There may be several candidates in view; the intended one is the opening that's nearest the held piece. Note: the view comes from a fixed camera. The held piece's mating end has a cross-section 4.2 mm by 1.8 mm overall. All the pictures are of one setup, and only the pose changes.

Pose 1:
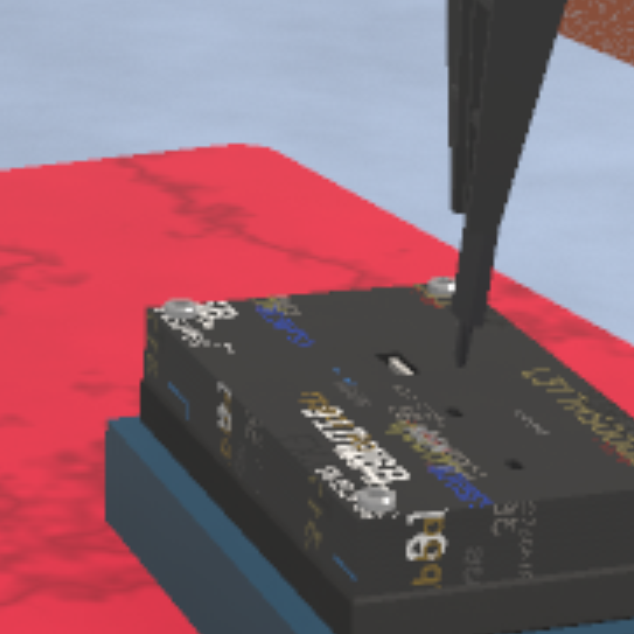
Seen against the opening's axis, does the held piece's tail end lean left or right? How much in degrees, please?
Right, 5.8 degrees

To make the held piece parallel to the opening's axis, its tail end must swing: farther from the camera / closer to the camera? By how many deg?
Closer, 2.2 degrees

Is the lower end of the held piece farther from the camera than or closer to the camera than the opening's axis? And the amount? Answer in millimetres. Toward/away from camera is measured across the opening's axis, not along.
Farther, 4.2 mm

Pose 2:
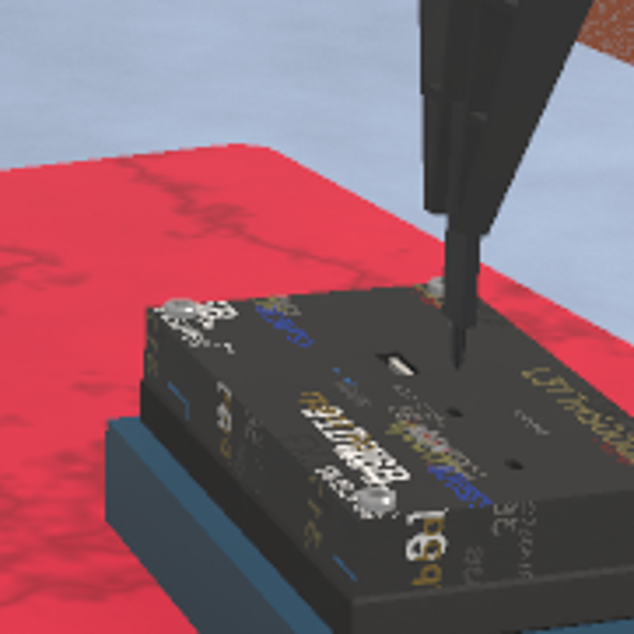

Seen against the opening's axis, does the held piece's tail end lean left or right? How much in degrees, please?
Left, 0.2 degrees

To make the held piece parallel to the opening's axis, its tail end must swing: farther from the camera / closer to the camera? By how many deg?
Closer, 0.3 degrees

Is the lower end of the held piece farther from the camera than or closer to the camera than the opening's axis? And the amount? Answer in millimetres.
0.0 mm

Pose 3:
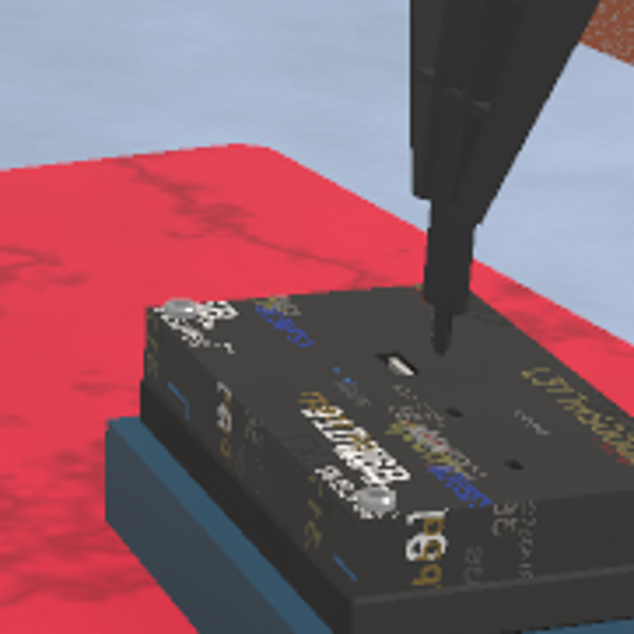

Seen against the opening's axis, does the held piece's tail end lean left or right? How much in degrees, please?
Right, 2.5 degrees

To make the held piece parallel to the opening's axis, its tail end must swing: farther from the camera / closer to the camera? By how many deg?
Farther, 1.0 degrees

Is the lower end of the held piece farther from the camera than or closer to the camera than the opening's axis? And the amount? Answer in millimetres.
Closer, 1.4 mm

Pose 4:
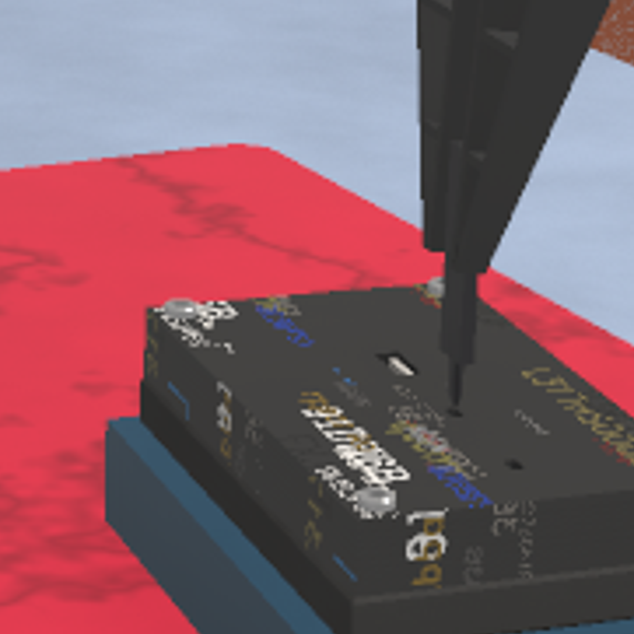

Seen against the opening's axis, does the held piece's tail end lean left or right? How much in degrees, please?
0.0 degrees

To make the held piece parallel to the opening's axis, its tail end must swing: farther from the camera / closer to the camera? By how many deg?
0.0 degrees

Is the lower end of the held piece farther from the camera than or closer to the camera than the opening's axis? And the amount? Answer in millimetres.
0.0 mm

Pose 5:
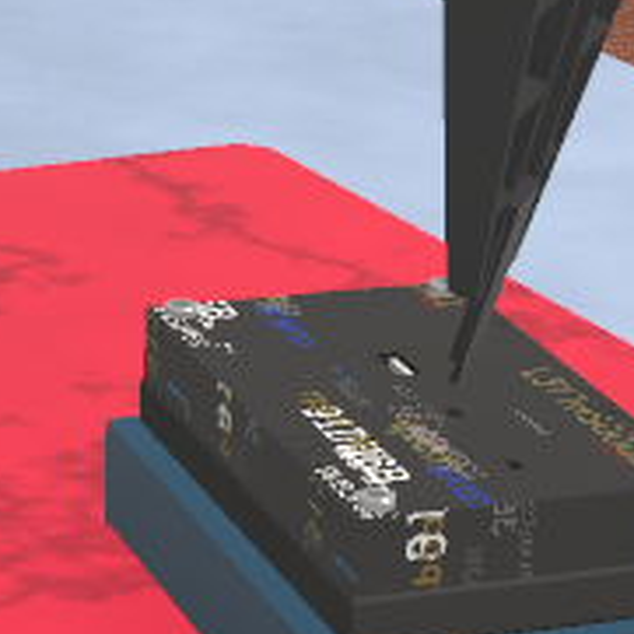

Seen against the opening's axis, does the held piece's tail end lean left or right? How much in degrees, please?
Right, 12.0 degrees

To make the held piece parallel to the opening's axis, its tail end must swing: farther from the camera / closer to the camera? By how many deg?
Farther, 25.8 degrees

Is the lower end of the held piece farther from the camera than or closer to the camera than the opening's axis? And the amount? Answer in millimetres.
Closer, 1.0 mm

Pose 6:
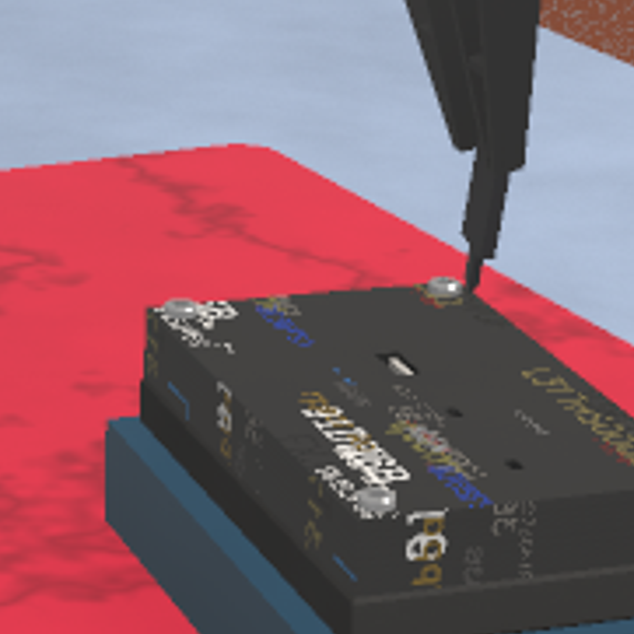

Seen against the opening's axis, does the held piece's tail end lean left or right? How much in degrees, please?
Right, 6.2 degrees

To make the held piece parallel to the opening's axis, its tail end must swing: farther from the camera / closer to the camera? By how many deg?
Farther, 12.4 degrees

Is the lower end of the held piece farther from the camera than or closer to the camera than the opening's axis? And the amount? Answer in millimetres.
Farther, 0.7 mm

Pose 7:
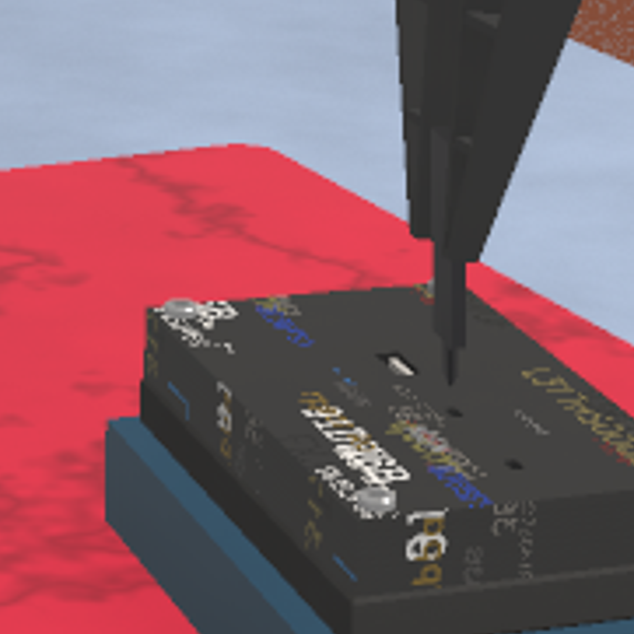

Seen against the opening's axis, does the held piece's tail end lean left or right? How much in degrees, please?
Left, 2.7 degrees

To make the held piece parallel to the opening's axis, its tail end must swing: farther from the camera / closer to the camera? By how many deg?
Farther, 6.8 degrees

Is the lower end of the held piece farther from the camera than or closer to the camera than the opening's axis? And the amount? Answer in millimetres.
Closer, 1.0 mm

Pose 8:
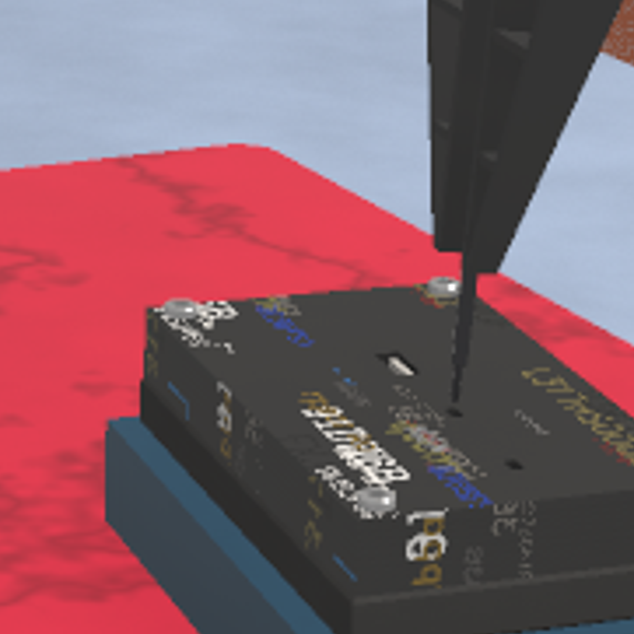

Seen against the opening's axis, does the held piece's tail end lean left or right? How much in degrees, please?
Right, 3.4 degrees

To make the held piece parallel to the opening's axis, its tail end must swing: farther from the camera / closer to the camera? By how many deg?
Farther, 2.1 degrees

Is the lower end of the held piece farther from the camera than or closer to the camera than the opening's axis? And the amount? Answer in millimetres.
0.0 mm
